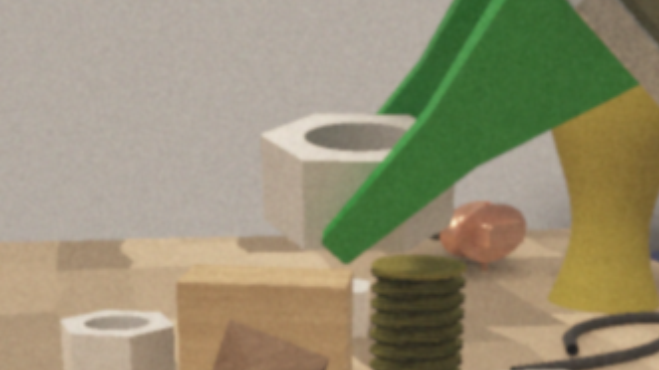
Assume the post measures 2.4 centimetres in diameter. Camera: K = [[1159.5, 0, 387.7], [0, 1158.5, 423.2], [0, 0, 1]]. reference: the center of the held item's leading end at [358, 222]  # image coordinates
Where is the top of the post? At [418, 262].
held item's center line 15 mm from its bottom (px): [358, 159]
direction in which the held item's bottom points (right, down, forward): [-0.01, 0.87, 0.49]
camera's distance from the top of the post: 28.2 cm
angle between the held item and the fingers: 44°
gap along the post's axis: 1.0 cm
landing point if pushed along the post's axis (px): [357, 264]

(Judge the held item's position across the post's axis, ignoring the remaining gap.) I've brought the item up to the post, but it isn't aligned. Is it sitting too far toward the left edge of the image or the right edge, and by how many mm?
The left edge, 15 mm

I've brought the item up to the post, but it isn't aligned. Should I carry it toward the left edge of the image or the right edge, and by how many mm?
The right edge, 15 mm

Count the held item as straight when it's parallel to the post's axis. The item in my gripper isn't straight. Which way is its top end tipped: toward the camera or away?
Toward the camera.

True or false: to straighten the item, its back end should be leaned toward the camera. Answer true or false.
false

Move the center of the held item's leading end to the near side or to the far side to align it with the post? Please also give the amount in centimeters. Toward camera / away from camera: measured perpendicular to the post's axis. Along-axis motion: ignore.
Unclear from this view: probably between 0.2 cm to the near side and 0.9 cm to the far side. I'd look again from closer, or from another side.

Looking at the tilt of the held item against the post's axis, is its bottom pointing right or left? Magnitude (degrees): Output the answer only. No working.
0°
